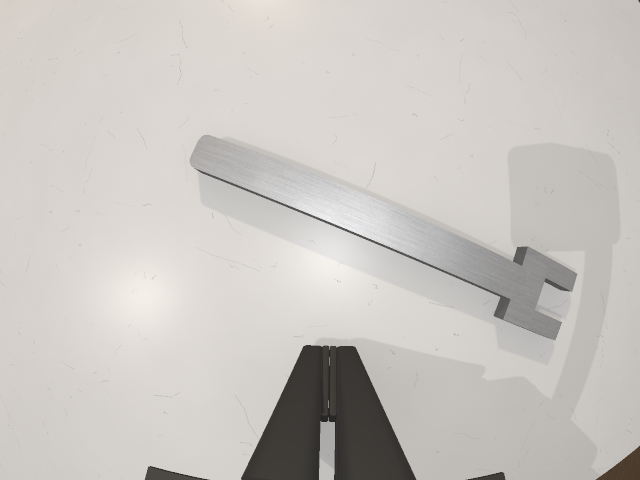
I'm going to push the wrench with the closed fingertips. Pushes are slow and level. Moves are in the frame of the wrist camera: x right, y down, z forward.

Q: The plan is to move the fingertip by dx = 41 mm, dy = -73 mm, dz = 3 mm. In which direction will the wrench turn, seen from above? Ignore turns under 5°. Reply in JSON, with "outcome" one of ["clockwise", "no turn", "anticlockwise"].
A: {"outcome": "clockwise"}

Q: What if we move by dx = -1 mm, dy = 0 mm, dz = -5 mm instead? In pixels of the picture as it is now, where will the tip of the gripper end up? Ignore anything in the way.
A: (327, 355)
